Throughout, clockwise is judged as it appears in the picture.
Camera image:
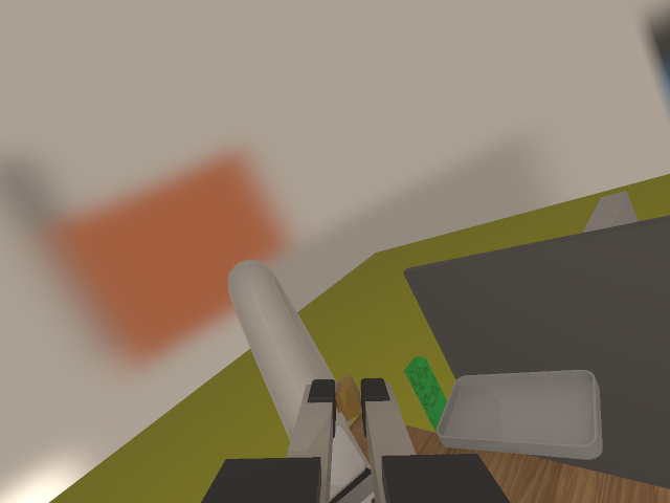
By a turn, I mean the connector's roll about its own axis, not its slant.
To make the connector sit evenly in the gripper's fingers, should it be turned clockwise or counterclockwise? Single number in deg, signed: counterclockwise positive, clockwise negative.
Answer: -26

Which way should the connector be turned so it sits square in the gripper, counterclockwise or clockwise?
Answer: clockwise
